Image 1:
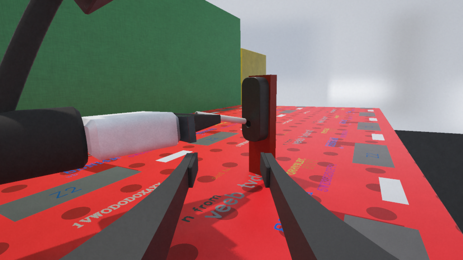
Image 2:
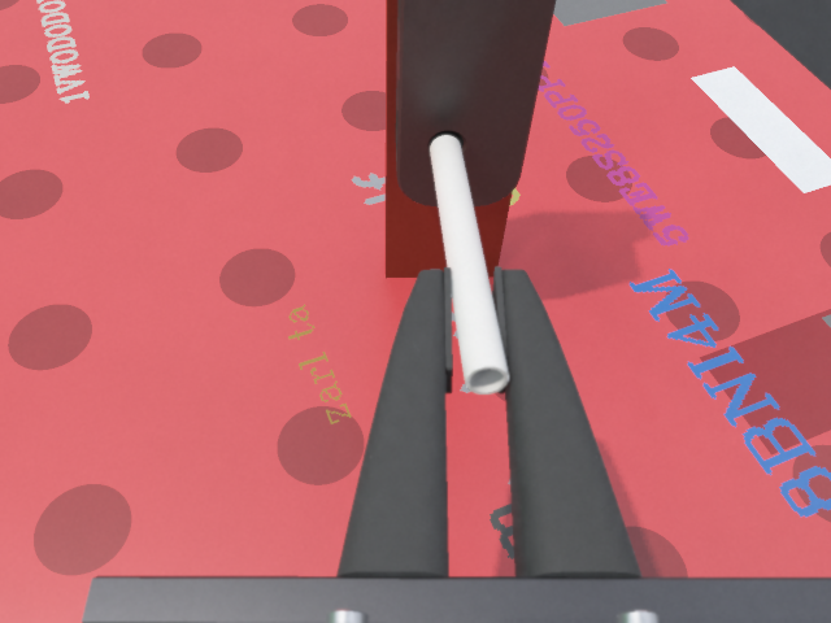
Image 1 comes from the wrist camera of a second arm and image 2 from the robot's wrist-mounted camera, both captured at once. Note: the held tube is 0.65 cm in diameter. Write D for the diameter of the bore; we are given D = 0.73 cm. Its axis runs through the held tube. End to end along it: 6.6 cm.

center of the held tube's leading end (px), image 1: [244, 121]

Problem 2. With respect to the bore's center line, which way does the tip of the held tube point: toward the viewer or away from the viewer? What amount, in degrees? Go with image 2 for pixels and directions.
away, 11°

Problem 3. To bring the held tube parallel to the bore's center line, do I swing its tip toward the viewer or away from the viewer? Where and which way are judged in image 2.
toward
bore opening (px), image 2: [447, 145]
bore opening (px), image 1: [248, 124]
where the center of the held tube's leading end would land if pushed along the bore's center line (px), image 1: [247, 120]

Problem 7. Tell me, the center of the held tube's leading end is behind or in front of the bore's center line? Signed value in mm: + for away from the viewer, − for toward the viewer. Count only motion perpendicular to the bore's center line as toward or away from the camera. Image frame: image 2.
-3.8

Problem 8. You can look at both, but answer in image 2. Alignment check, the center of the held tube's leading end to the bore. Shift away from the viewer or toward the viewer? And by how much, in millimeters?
away, 3.8 mm
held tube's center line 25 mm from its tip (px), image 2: [457, 218]
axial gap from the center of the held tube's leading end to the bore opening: 5.1 mm
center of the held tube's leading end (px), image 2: [445, 149]

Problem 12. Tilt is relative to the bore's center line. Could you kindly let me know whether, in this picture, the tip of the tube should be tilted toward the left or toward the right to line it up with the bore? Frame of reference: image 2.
The tip should be tilted toward the right.
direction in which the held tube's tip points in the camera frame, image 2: [-0.06, -0.67, 0.74]
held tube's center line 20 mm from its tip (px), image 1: [231, 119]
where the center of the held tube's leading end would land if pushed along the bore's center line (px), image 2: [443, 132]
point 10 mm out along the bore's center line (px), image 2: [450, 178]

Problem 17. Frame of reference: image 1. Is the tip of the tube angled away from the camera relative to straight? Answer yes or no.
yes

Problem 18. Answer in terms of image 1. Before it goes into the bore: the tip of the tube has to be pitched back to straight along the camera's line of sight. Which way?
Toward the lens

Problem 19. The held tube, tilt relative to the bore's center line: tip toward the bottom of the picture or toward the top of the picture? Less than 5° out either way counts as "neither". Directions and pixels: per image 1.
down

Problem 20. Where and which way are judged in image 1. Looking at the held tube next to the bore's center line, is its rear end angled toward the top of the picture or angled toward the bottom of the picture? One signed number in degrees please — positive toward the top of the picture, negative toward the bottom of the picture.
+11
